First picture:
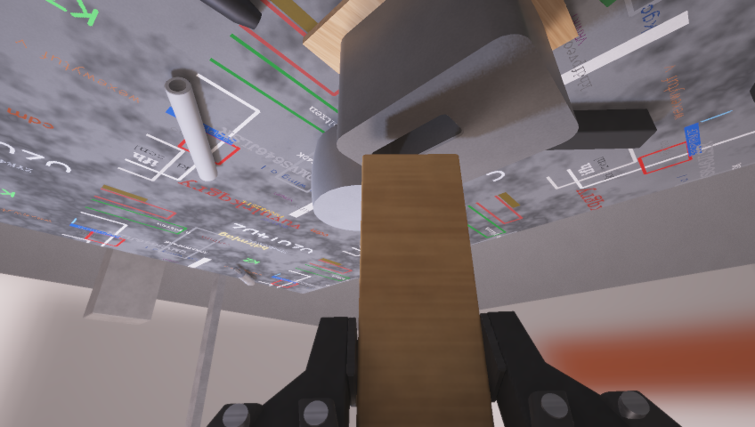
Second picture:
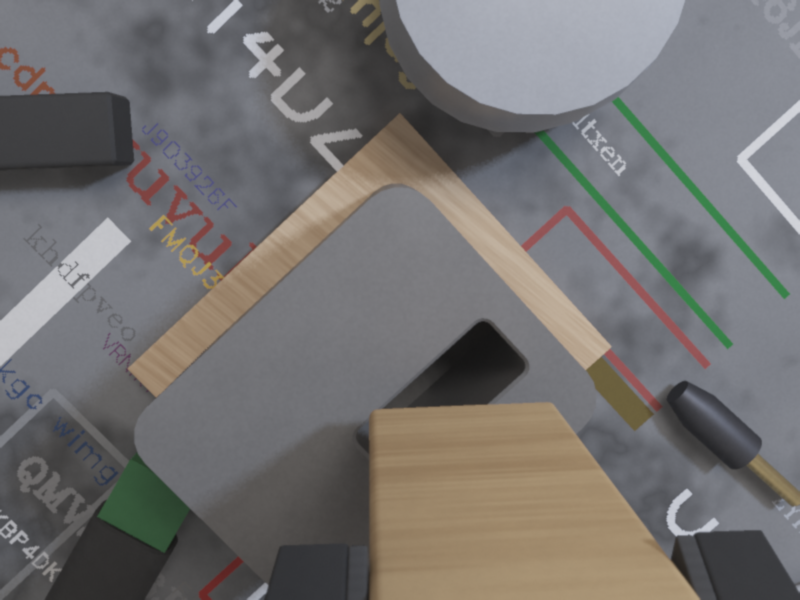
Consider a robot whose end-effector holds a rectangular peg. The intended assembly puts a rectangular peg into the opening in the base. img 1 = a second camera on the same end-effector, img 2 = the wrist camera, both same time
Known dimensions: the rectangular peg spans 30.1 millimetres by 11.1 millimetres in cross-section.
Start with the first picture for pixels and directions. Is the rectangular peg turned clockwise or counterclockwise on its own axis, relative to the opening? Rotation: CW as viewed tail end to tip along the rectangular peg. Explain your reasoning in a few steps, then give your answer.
Across its tip, its midline runs from (362, 164) to (456, 164)
Matched to the opening, that would run from (374, 181) to (450, 145)
So it's rolled about 41° clockwise
So: clockwise
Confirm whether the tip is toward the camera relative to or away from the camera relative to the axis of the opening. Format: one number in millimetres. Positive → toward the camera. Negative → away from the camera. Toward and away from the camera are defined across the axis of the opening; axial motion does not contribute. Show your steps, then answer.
The first picture: tip at (409, 164), opening at (415, 144)
The second picture: tip at (463, 438), opening at (440, 402)
Let g be the gap along the axis, d the offset away from the first picture's camera, and s the offset to the right in the first picture
s ≈ -2.5 mm
In the first picture it looks 6.2 mm out along the axis: 0.79 g + 0.61 d + 0.01 s = 6.2
In the second picture it looks 6.5 mm out along the axis: 0.26 g - 0.96 d - 0.07 s = 6.5
Solving: g = 10.7 mm, d = -3.7 mm
So: 3.7
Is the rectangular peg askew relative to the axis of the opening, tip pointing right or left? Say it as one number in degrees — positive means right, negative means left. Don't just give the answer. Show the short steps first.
Tip at (409, 164)
50 mm back along its center line: (417, 323)
If it were straight, that would be at (420, 323)
The difference has a component of 3.1 px left
At about 3.88 px/mm, that's 3.1 / 3.88 = 0.8 mm
Its tail end leans asin(0.8 / 50) = 1° that way, so its tip points right
So: 1
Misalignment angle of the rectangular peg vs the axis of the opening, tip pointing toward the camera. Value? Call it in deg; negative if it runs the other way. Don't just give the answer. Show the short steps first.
If it were straight, the rectangular peg would be seen about 55° from end-on
It's seen about 54° from end-on
Its tail end leans 55 - 54 = 1° toward the camera, so its tip points away from the camera
So: -1
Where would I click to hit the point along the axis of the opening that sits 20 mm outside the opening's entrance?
(419, 194)
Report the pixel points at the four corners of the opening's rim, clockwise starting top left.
(370, 155), (445, 114), (464, 132), (391, 169)
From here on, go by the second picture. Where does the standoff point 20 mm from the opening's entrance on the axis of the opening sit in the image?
(448, 436)
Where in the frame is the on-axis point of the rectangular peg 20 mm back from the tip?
(478, 483)
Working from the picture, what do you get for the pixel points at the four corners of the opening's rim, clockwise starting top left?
(351, 437), (484, 317), (530, 367), (398, 485)
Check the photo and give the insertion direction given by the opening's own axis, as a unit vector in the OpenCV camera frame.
[-0.02, -0.13, 0.99]
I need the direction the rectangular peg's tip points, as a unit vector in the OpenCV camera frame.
[-0.04, -0.15, 0.99]
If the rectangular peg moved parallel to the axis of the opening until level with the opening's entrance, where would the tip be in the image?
(457, 420)
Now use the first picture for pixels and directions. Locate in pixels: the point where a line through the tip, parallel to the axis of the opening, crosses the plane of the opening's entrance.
(407, 138)
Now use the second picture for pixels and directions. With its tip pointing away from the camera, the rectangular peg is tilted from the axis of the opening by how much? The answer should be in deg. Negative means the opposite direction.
-1
